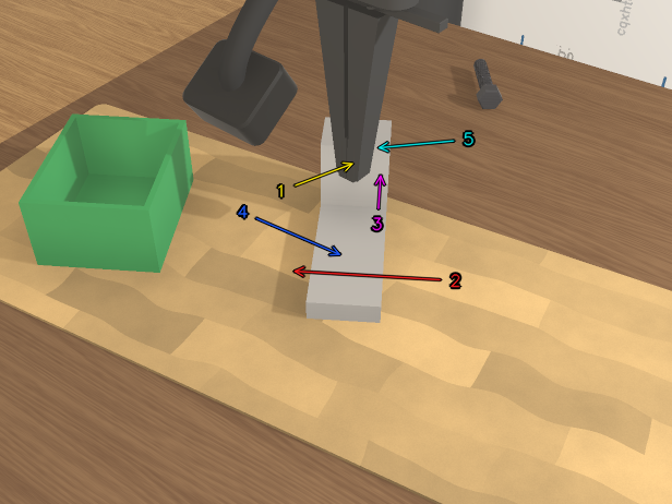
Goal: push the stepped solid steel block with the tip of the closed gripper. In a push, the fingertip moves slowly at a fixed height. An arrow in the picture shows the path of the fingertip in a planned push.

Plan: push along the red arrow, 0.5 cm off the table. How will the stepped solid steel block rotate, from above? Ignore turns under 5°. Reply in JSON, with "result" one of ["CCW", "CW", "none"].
{"result": "CW"}
